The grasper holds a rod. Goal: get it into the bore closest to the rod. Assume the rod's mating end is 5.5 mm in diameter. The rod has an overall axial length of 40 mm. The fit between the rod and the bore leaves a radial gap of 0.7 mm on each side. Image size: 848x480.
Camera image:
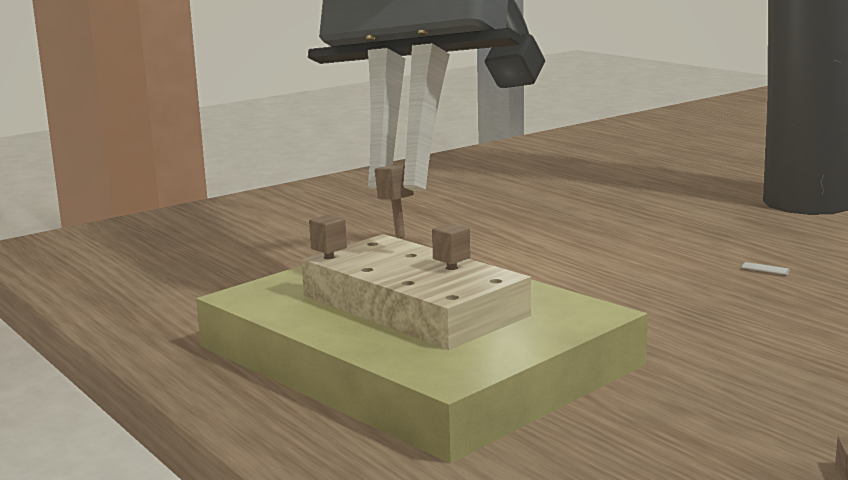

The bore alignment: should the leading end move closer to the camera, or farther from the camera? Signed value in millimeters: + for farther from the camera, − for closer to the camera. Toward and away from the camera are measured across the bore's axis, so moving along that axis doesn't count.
-4.5
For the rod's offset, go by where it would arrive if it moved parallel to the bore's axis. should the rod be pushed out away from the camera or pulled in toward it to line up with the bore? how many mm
pulled in toward the camera, 4.5 mm
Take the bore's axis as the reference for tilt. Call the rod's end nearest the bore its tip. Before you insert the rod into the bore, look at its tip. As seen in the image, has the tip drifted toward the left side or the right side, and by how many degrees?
The right side, 4 degrees
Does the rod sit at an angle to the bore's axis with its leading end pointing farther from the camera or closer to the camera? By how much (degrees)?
closer, 7 degrees
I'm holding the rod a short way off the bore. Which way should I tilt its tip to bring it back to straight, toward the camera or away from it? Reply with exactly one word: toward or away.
away
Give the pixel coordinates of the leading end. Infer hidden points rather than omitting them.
(400, 237)
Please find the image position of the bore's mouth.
(410, 255)
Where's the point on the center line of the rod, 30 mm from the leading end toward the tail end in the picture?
(394, 184)
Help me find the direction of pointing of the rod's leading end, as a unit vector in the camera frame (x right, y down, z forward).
[0.11, 0.98, 0.18]
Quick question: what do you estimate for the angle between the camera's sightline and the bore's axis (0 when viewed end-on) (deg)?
72 degrees
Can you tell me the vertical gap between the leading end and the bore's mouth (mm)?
9.1 mm
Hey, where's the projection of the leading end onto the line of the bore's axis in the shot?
(410, 239)
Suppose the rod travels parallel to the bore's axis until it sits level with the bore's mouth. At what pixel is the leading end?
(401, 253)
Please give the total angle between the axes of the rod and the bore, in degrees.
8 degrees
